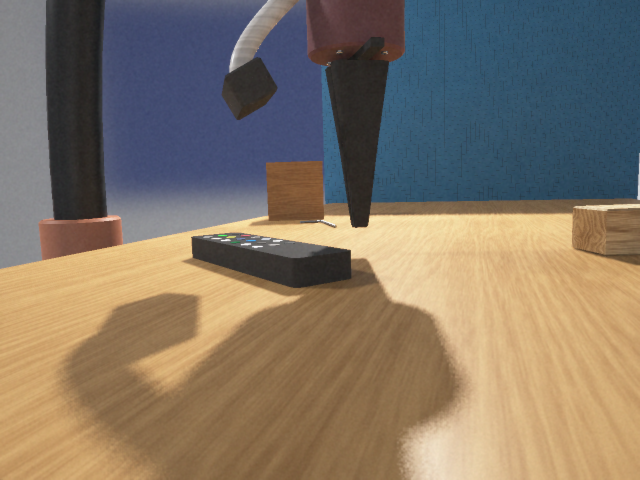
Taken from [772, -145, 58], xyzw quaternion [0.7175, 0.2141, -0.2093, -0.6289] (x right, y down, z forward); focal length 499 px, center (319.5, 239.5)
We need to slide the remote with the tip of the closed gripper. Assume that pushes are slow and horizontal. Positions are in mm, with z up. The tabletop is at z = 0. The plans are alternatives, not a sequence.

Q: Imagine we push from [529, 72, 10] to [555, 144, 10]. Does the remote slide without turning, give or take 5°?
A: No.

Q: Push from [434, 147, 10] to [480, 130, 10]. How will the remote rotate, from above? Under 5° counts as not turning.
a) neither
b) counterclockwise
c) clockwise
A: a

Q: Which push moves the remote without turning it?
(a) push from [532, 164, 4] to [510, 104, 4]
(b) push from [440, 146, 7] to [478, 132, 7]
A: (b)
